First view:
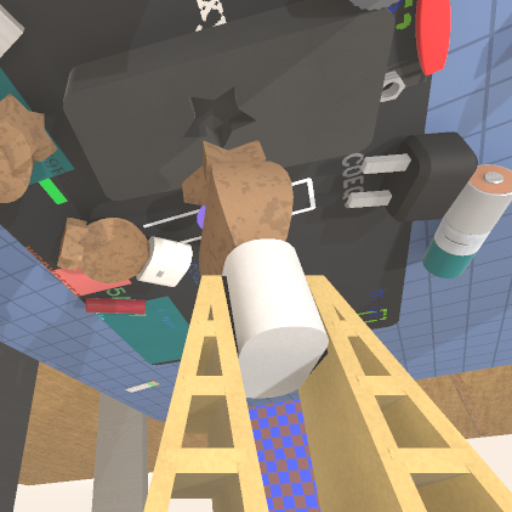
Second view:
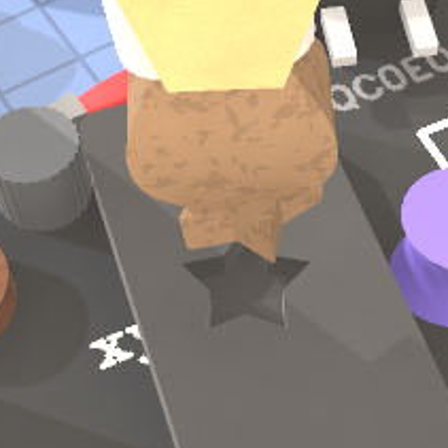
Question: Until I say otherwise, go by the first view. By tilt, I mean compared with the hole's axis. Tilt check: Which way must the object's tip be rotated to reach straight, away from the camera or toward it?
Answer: The tip must be rotated 4.6° toward the camera.
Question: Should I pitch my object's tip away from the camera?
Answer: No.
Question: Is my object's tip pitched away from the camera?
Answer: Yes.
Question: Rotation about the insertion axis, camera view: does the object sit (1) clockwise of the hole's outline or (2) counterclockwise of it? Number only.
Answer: 1
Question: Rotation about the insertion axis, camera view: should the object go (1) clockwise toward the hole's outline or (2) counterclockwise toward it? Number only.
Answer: 2
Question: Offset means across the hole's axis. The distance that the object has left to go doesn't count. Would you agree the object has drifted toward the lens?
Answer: No
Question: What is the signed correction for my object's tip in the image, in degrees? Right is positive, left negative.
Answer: 2.0°
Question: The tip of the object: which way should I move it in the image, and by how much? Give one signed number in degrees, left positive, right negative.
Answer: -2.0°
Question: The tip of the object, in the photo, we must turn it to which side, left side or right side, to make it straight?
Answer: right
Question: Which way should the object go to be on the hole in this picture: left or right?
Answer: right
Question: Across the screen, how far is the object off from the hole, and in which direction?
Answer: 0.9 mm to the left
